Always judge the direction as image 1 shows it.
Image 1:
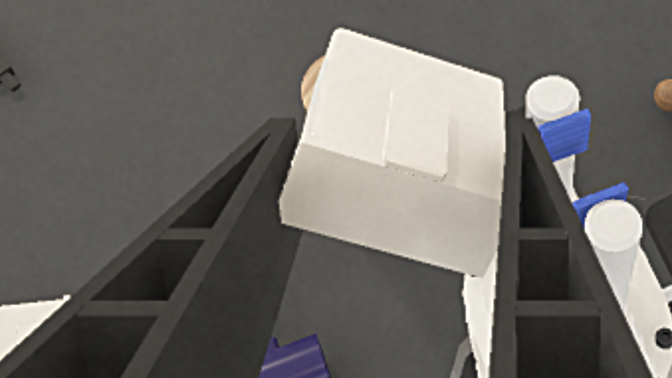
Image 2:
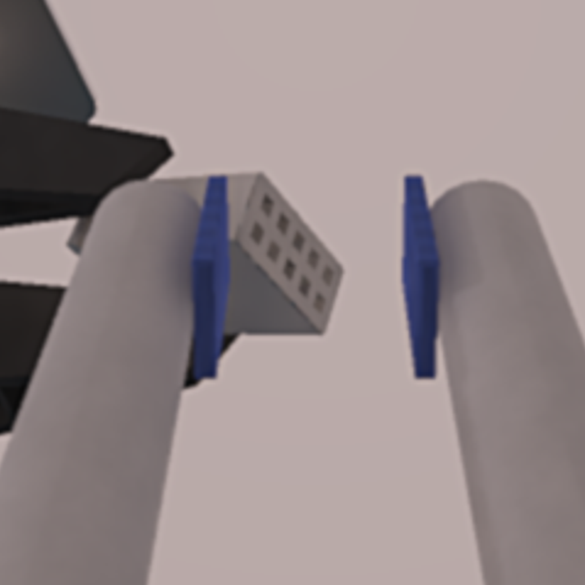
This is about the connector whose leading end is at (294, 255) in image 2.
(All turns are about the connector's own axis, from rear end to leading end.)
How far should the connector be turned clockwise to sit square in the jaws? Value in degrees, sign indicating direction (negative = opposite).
-22
